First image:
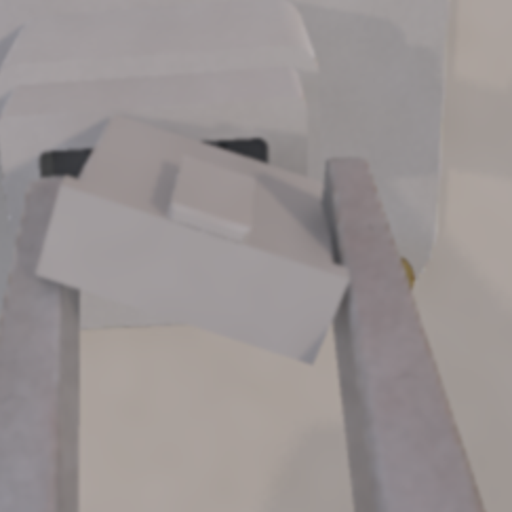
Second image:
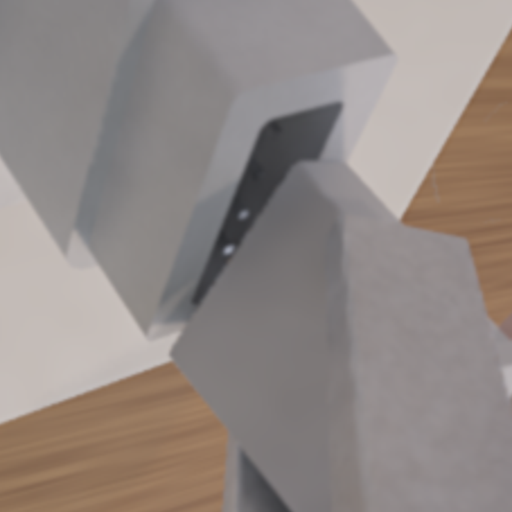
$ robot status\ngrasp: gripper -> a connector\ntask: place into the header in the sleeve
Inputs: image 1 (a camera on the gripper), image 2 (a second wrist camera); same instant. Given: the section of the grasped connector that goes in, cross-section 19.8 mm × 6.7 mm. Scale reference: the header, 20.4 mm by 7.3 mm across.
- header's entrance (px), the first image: (154, 183)
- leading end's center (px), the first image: (207, 182)
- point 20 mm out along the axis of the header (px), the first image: (146, 281)
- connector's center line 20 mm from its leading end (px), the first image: (191, 269)
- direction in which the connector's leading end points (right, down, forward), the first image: [0.12, -0.44, 0.89]
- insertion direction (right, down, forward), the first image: [0.05, -0.49, 0.87]
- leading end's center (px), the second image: (252, 260)
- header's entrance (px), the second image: (262, 210)
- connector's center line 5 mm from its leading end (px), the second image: (291, 306)
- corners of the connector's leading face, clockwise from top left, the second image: (294, 157), (348, 160), (218, 347), (163, 354)
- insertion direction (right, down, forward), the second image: [-0.53, -0.80, 0.28]
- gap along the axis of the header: 1.0 mm
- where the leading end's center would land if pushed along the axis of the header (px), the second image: (246, 251)
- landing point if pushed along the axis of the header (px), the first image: (207, 178)
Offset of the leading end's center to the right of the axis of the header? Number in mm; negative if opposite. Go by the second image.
-2.7
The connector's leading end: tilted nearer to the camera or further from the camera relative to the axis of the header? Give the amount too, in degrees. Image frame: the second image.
further, 1.2 degrees
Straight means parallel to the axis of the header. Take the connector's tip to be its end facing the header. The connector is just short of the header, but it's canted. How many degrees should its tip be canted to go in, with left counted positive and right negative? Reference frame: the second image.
-4.8°
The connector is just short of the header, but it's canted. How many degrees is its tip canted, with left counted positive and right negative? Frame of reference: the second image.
+4.8°
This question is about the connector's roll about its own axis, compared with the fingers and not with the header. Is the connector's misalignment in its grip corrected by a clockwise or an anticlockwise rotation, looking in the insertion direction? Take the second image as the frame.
Anticlockwise
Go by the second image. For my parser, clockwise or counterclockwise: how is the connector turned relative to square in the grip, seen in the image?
clockwise
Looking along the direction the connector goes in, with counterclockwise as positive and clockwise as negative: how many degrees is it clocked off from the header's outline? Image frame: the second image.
-21.1°
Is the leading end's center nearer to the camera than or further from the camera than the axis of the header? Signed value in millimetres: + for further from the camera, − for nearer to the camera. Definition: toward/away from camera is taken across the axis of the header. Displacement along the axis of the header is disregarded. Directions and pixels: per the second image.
3.9
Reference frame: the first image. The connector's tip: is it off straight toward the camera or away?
Away, by 2.7°.
